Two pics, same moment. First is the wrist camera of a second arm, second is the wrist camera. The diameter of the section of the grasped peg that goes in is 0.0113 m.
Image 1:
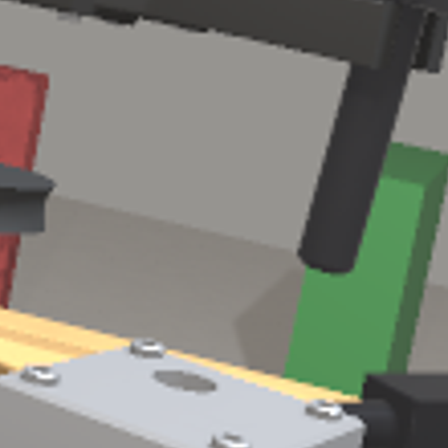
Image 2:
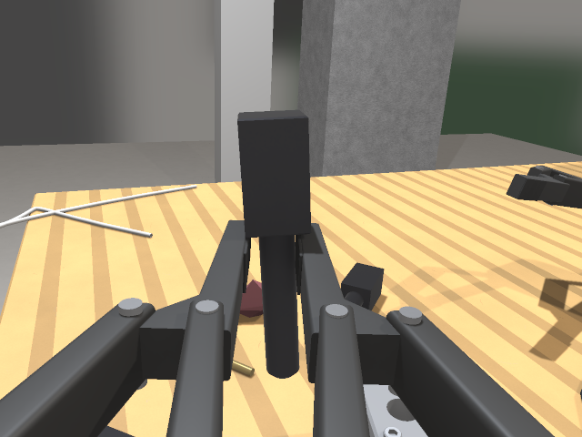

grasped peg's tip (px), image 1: (323,269)
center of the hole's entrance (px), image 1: (185,381)
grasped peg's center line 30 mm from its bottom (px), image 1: (366,116)
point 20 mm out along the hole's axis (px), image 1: (207,267)
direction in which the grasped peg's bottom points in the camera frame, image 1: [-0.26, 0.96, 0.09]
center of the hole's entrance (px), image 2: (402,409)
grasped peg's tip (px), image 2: (283,371)
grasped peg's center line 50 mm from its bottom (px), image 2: (276,232)
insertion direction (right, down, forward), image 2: [-0.05, 0.94, 0.34]
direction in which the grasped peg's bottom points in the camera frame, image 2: [0.03, 0.95, 0.31]
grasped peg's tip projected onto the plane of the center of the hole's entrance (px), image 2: (281,409)
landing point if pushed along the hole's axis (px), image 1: (306,351)
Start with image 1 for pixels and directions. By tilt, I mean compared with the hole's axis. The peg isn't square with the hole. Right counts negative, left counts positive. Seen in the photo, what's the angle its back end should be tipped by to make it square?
4°
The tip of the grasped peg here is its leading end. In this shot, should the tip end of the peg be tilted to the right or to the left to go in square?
It should be tilted to the right.
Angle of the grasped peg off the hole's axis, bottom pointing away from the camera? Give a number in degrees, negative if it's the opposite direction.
-3
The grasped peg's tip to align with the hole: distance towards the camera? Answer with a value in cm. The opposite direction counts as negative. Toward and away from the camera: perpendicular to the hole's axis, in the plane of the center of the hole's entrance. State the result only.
3.88
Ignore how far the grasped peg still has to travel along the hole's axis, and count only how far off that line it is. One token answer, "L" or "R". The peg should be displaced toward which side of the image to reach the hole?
L
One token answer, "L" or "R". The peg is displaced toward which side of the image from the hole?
R
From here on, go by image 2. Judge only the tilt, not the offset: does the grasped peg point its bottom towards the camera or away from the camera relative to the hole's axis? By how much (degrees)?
towards, 1°
